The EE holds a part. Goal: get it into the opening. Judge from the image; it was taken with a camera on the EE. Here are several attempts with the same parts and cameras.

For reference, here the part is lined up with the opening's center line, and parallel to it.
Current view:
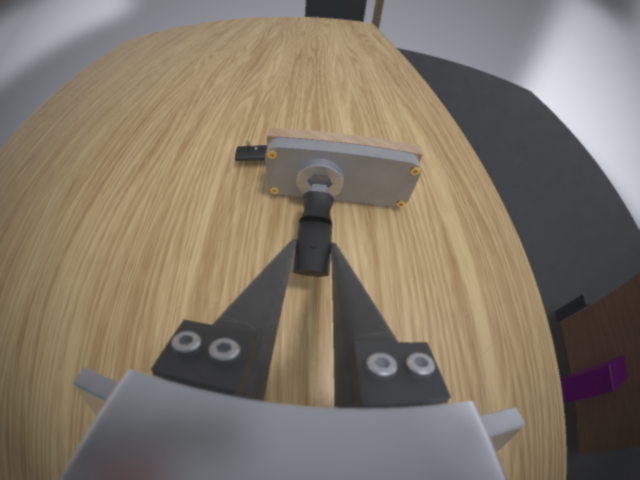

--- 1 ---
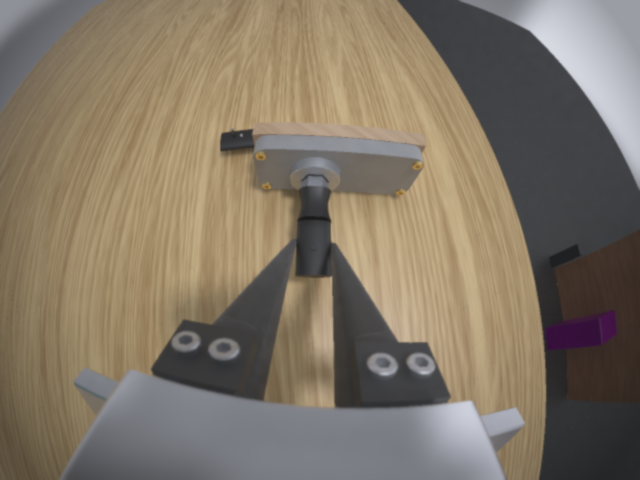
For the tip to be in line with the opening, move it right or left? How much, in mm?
0.0 mm

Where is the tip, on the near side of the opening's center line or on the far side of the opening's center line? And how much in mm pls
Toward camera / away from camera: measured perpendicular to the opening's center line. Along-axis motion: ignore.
0.0 mm

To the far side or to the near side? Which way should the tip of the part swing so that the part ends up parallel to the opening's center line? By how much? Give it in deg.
Near side, 0.2°

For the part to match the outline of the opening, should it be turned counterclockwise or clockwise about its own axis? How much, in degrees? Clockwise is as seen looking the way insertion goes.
0.0°
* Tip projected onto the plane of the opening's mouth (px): (314, 181)

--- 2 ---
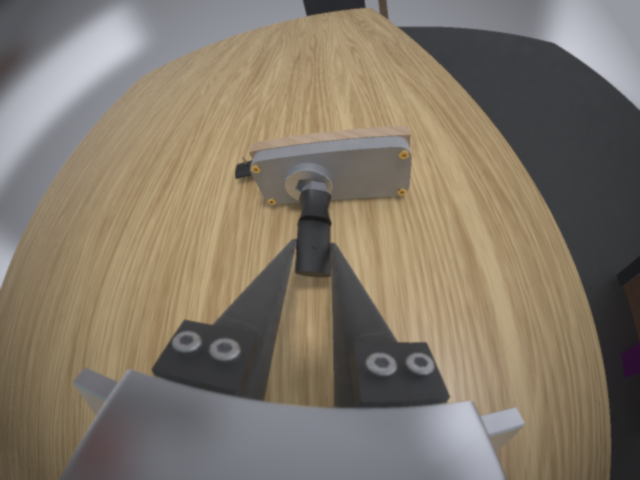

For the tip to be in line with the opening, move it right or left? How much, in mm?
Left, 4.8 mm

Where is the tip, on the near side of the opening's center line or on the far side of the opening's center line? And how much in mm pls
Near side, 2.6 mm

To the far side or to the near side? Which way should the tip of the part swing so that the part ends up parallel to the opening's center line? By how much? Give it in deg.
Far side, 1.5°
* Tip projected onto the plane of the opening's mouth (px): (315, 185)

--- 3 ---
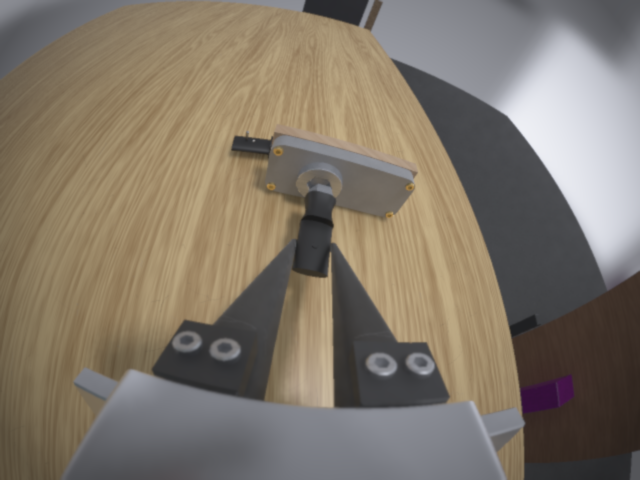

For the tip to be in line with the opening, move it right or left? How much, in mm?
Left, 1.8 mm

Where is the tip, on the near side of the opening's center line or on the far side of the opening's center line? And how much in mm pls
Near side, 4.1 mm

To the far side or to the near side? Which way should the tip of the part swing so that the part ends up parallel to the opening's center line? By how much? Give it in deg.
Near side, 0.5°

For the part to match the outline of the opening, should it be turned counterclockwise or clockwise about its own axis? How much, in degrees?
Counterclockwise, 0.1°
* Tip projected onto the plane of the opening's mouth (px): (322, 182)
